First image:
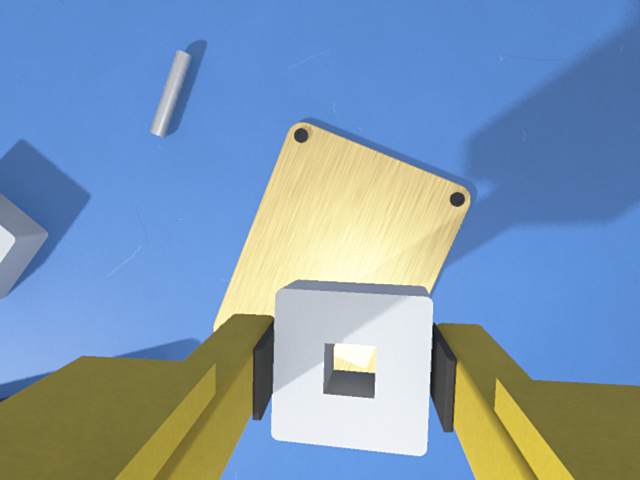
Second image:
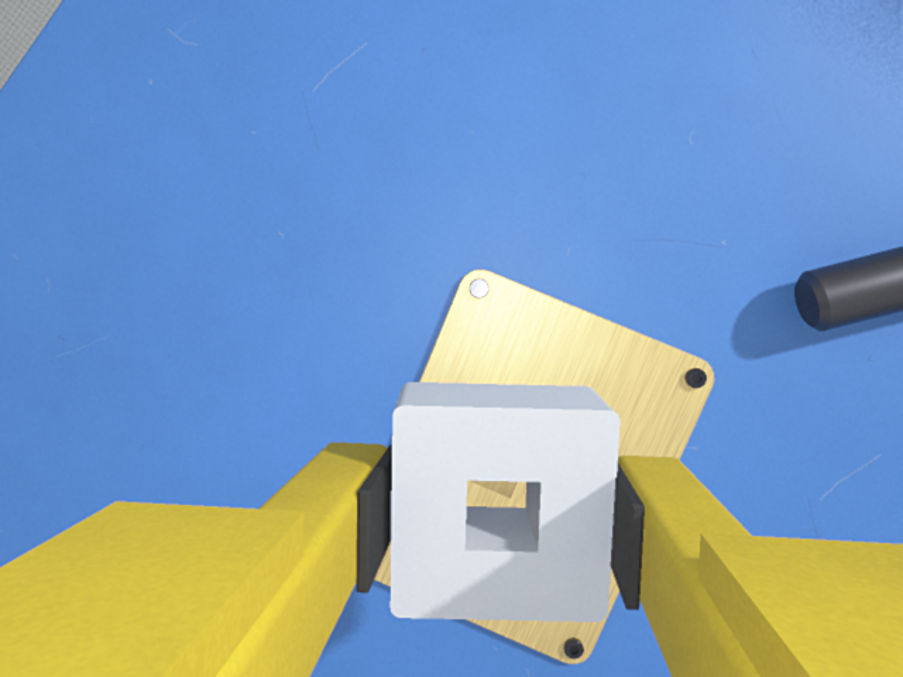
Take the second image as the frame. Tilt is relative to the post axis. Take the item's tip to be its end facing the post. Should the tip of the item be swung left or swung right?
It should be swung right.
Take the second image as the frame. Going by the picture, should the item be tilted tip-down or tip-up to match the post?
tip-down
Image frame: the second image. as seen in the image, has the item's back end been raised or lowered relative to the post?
it's been lowered.
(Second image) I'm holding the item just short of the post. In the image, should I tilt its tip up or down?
Down
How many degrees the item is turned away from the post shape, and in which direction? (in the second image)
20.9° counterclockwise
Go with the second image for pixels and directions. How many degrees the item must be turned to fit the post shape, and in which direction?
20.9° clockwise
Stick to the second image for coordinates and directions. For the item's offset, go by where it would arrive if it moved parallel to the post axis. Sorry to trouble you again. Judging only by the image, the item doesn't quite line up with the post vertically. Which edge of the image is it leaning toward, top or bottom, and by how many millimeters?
Bottom, 0.9 mm
